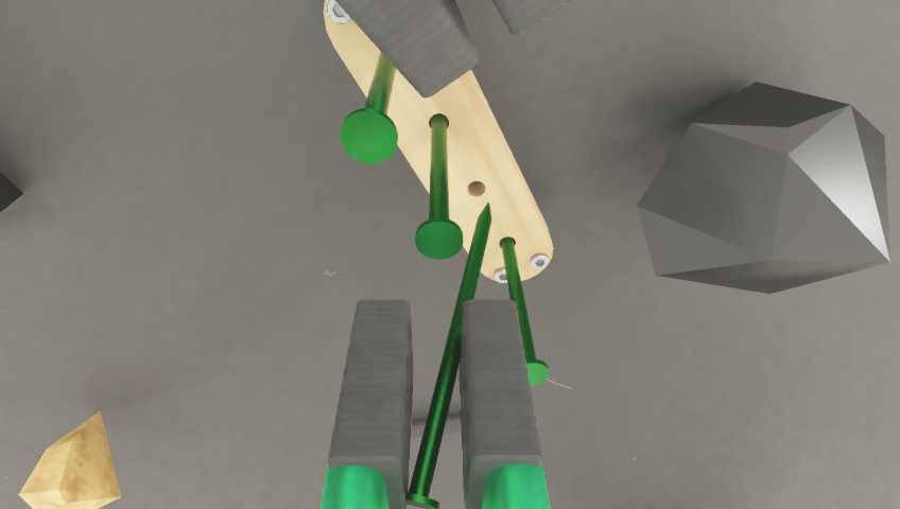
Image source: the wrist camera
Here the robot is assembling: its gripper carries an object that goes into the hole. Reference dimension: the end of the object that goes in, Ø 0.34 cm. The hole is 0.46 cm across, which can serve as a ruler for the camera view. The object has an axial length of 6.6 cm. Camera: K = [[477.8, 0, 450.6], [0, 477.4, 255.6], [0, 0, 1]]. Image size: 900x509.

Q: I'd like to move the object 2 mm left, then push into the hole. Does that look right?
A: Not yet. Swing the object's back end 16° right and 14° to the near side, pivoting on its leading end. Then make that move, and guide it straight in.
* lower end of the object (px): [488, 203]
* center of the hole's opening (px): [476, 188]
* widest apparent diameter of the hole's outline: 18 px
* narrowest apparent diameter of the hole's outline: 15 px
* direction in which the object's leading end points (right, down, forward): [0.22, -0.81, 0.54]
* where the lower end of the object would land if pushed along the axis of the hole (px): [486, 188]
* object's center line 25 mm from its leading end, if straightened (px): [498, 273]
